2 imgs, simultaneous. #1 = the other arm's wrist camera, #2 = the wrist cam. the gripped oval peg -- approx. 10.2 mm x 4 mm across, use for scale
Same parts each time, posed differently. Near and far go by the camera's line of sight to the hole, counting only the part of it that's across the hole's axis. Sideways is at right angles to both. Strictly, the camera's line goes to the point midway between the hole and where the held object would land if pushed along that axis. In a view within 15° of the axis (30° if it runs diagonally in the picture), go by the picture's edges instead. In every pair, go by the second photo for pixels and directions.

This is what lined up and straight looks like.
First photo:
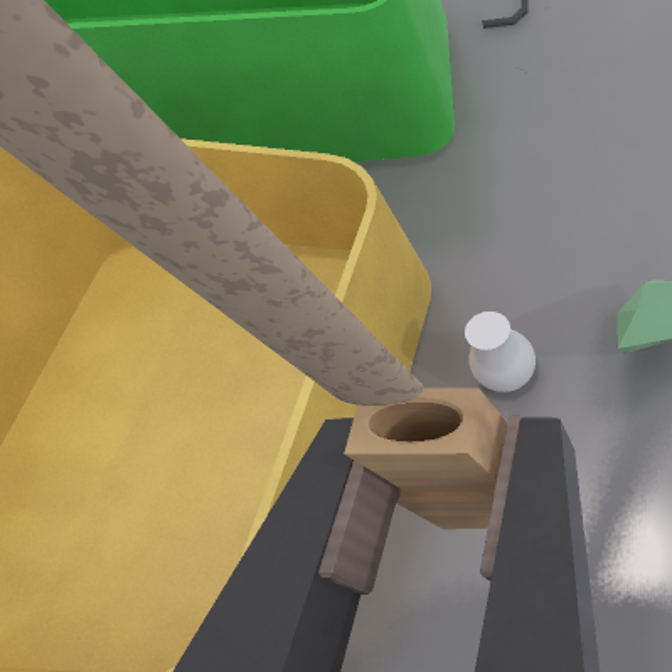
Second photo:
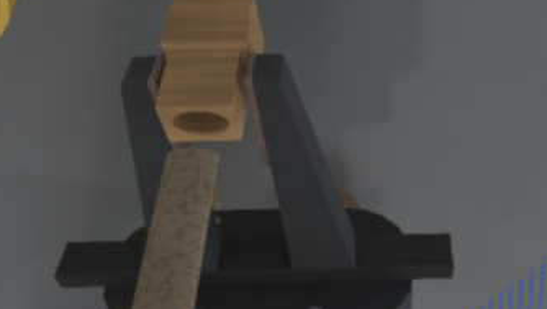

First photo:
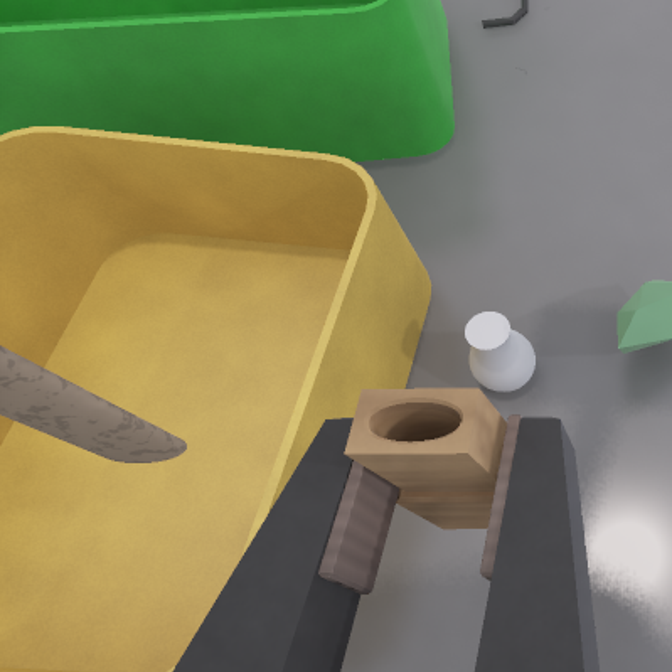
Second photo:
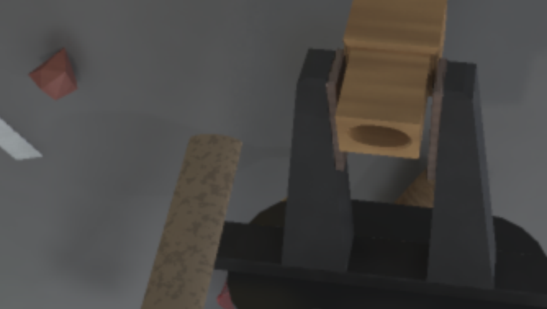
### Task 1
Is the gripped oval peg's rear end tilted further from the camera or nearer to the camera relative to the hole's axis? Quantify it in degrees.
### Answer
Nearer, 1.9°
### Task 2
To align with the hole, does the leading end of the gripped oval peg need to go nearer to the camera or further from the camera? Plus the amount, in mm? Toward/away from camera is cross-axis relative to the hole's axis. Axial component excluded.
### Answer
Nearer, 14.1 mm
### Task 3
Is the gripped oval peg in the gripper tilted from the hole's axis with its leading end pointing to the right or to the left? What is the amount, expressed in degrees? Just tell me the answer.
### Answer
Left, 3.5°
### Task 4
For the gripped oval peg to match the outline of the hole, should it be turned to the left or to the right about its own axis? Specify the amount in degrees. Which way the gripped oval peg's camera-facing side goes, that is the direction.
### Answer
0.0°
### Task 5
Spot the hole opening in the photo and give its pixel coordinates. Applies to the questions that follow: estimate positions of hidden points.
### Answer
[378, 138]
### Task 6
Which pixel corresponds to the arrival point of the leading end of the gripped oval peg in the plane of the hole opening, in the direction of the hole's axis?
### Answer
[217, 136]

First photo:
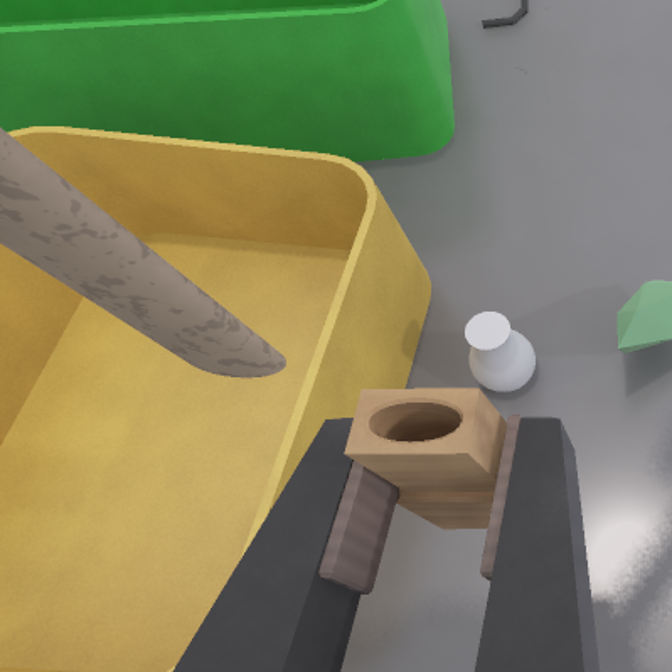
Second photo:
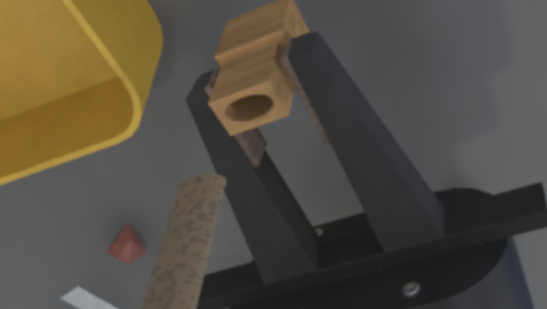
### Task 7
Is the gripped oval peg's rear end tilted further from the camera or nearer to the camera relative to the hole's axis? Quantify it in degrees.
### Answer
Nearer, 1.6°
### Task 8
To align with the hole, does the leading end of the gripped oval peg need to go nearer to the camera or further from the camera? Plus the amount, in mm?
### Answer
Nearer, 7.0 mm
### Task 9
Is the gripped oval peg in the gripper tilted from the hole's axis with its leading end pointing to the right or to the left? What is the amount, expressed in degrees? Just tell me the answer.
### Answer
Left, 1.5°
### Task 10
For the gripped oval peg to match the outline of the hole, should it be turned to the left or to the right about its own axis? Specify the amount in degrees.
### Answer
Left, 9.3°
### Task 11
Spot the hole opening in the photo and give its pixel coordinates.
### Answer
[248, 109]
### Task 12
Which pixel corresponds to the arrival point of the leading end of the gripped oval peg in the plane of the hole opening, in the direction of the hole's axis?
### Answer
[220, 126]

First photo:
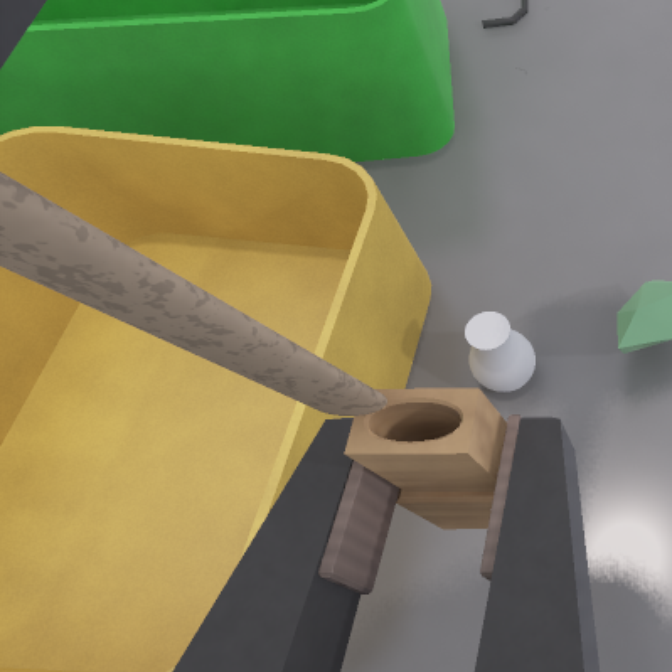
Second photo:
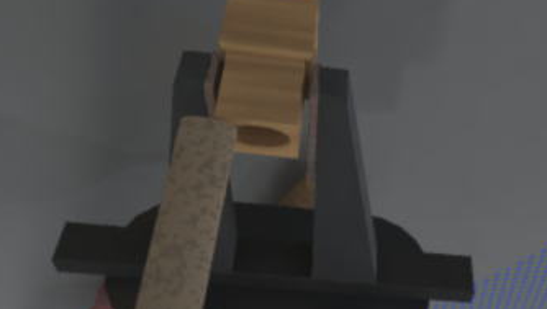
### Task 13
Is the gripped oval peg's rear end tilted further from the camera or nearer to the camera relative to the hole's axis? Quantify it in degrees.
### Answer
Further, 6.4°
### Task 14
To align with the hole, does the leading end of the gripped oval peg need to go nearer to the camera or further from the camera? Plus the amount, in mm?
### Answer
Further, 0.6 mm
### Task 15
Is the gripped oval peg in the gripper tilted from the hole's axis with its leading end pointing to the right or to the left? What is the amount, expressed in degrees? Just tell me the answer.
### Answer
Right, 1.2°
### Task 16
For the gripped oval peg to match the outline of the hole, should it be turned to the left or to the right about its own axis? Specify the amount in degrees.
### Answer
Left, 3.7°
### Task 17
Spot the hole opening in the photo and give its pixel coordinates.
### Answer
[258, 138]
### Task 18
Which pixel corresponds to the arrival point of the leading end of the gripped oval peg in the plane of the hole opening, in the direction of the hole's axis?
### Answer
[209, 123]

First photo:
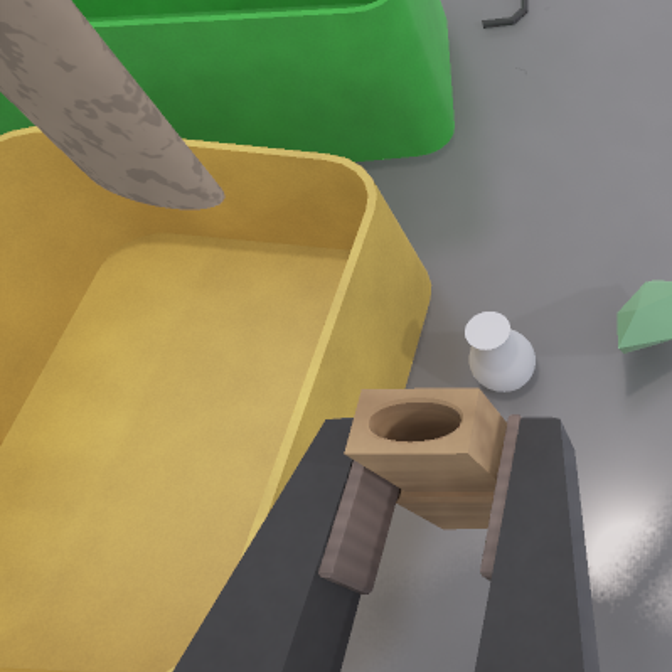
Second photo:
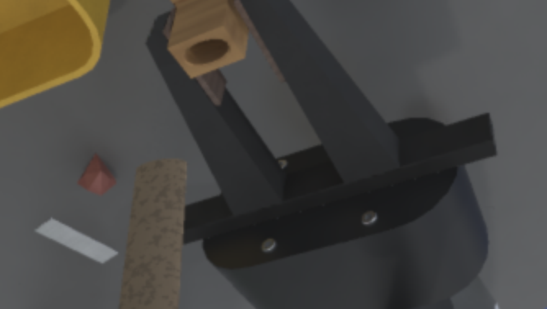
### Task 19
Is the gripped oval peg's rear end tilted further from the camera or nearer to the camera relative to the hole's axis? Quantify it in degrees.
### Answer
Nearer, 5.9°
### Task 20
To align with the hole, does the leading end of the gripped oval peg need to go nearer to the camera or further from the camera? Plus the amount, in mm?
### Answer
Further, 0.2 mm
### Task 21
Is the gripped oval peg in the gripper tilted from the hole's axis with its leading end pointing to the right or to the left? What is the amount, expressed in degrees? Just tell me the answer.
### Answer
Left, 4.5°
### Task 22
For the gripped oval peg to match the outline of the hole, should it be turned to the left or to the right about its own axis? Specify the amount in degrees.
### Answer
Left, 15.0°
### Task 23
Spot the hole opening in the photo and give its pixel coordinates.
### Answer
[206, 53]
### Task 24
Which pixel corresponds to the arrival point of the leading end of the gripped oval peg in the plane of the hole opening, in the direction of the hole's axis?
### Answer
[188, 45]
